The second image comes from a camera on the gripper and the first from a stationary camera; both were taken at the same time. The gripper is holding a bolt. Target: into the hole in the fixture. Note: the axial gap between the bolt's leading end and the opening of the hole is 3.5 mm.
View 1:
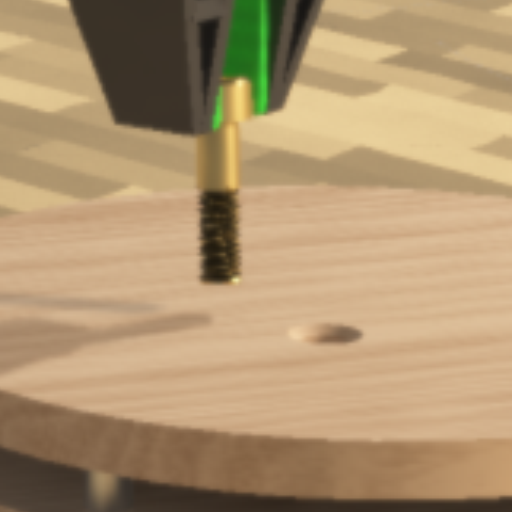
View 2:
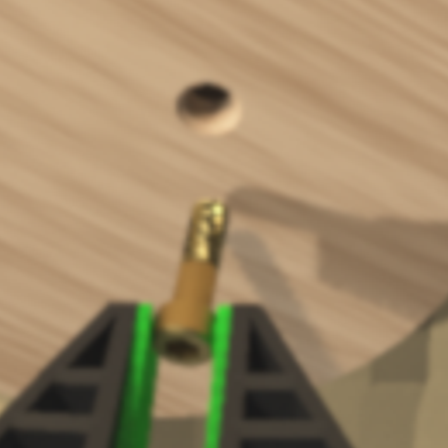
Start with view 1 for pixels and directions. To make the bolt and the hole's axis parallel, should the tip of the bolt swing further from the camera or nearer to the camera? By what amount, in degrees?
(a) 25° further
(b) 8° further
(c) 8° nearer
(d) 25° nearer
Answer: b

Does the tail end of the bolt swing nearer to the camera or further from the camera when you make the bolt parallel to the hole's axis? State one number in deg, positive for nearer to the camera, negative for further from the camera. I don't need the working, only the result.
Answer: 8

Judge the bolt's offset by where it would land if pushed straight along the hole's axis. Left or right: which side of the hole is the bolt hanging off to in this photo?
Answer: left

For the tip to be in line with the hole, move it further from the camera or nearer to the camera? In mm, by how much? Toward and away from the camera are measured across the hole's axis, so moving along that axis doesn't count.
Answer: Nearer, 7 mm

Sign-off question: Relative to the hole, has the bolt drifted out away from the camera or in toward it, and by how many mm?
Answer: Out away from the camera, 7 mm

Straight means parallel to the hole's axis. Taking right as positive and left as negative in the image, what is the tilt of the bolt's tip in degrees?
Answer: 3°

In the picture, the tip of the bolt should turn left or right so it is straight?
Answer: left
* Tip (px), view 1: (220, 282)
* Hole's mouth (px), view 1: (325, 334)
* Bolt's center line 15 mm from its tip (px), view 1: (217, 144)
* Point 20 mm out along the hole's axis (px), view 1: (331, 150)
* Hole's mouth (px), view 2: (208, 108)
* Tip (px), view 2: (211, 211)
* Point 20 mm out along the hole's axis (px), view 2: (195, 214)
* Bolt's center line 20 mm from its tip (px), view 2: (185, 335)
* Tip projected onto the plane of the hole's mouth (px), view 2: (213, 194)
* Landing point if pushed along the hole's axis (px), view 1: (220, 313)
